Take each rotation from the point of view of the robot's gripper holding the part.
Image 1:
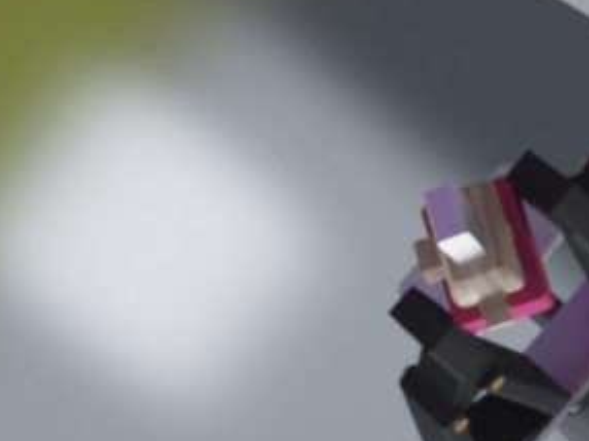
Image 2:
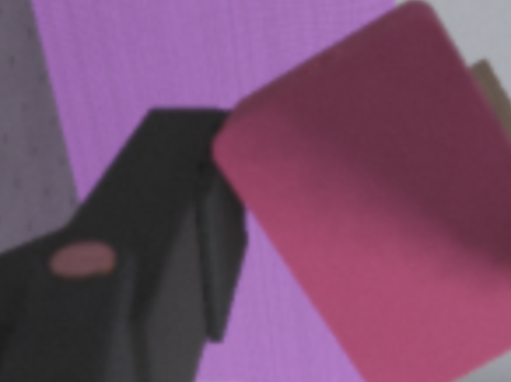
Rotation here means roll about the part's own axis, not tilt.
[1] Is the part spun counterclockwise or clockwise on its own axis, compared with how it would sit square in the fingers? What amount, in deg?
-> counterclockwise, 31 degrees
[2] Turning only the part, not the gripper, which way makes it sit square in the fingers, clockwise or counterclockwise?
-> clockwise
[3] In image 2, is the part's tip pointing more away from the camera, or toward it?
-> away
